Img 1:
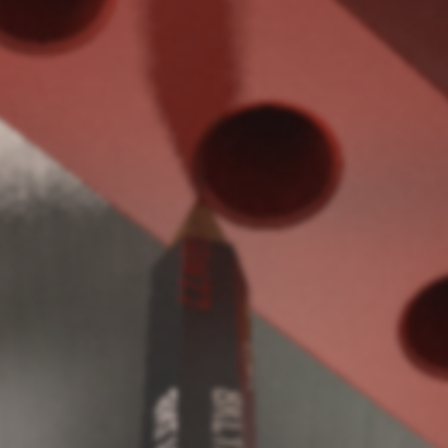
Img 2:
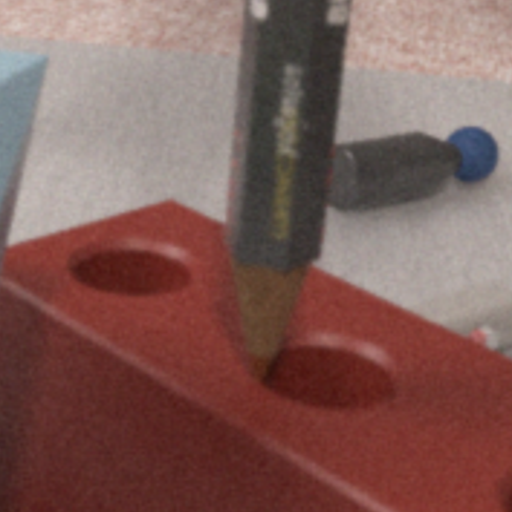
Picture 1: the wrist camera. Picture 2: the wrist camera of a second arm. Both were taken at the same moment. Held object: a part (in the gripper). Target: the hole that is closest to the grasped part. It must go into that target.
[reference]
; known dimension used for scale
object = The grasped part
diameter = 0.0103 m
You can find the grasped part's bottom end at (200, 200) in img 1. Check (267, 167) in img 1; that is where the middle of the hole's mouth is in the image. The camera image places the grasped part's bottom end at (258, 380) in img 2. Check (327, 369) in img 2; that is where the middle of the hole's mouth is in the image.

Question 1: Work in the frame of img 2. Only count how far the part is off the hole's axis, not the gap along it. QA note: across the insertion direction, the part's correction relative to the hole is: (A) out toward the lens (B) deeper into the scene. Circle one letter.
B

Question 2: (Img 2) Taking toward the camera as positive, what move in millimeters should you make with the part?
-4.5 mm

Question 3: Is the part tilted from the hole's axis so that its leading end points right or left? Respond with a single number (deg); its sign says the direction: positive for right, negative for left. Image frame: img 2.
0
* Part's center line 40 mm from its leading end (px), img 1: (199, 430)
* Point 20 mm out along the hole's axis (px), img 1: (274, 269)
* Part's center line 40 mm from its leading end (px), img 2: (296, 9)
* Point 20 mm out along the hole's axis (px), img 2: (347, 200)
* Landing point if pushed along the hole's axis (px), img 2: (258, 382)
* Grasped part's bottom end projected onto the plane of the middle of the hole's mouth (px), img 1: (200, 199)

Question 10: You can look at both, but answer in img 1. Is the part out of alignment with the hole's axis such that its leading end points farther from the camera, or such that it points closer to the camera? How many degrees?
Farther, 1 degree
